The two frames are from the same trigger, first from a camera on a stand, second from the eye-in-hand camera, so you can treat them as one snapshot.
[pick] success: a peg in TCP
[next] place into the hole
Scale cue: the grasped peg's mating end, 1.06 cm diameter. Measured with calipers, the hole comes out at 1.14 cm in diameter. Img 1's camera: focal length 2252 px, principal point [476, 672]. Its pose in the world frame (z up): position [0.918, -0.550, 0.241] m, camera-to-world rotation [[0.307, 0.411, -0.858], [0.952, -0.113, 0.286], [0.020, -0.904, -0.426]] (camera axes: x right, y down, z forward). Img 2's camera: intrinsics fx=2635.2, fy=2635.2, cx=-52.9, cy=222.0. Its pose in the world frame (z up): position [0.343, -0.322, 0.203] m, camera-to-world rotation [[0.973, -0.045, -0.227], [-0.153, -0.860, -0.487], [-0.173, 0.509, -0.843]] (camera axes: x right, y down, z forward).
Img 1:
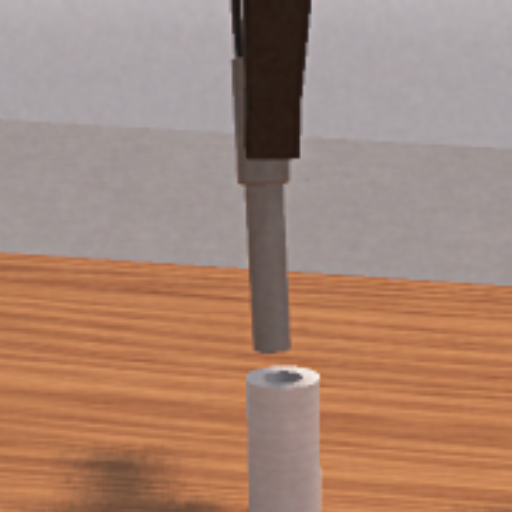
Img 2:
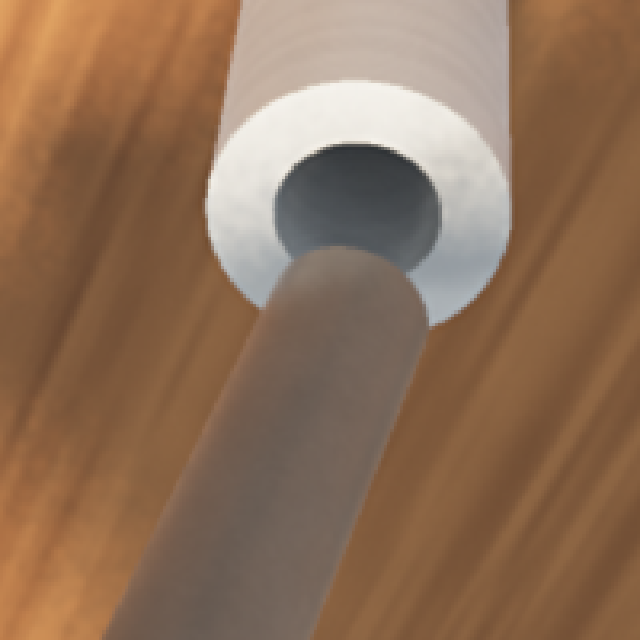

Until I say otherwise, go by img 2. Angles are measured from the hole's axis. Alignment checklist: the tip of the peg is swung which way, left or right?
right
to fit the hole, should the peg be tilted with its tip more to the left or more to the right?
left
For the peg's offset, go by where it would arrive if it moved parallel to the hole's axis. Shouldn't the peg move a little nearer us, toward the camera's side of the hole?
Yes
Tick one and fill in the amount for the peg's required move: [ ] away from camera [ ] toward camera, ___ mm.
Toward camera, 2.8 mm
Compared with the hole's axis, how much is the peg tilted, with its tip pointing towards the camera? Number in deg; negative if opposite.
+1
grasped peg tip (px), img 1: [272, 351]
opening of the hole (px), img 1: [282, 377]
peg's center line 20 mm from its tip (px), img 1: [268, 278]
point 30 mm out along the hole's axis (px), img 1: [280, 271]
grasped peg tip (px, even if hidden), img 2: [351, 310]
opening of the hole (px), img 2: [357, 215]
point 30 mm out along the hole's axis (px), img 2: [335, 475]
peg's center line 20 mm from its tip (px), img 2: [274, 485]
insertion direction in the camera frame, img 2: [0.17, -0.51, 0.84]
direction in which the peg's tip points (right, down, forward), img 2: [0.35, -0.50, 0.79]
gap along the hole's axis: 0.0077 m
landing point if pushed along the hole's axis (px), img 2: [356, 250]
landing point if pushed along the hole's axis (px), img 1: [272, 377]
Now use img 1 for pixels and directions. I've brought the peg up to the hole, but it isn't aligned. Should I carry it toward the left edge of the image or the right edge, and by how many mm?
The right edge, 2.8 mm
